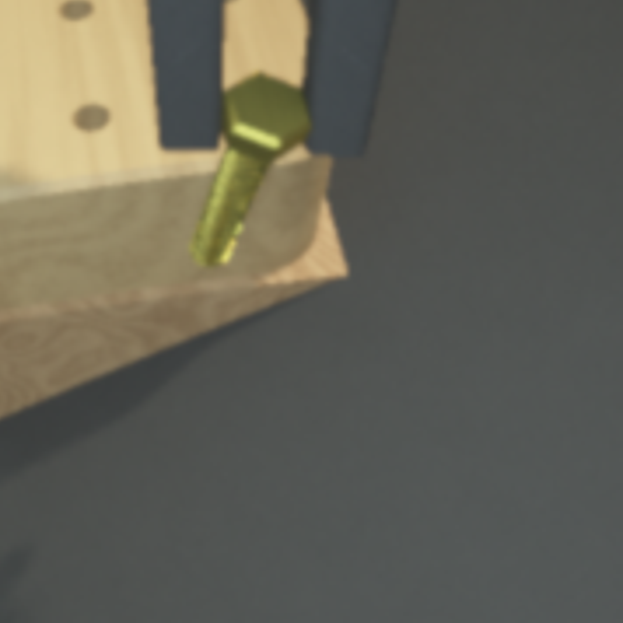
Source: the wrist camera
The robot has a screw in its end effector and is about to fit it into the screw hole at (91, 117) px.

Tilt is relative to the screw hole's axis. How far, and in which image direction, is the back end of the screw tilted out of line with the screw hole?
8° to the right
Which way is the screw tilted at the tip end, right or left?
Left
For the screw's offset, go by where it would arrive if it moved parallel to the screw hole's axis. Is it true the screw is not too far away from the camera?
Yes
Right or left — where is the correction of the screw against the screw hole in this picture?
Left
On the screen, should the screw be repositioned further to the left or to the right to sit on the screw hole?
It should be repositioned further to the left.
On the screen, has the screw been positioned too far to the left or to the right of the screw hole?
It has been positioned too far to the right.
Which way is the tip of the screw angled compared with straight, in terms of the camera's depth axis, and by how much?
Away from the camera, 10°
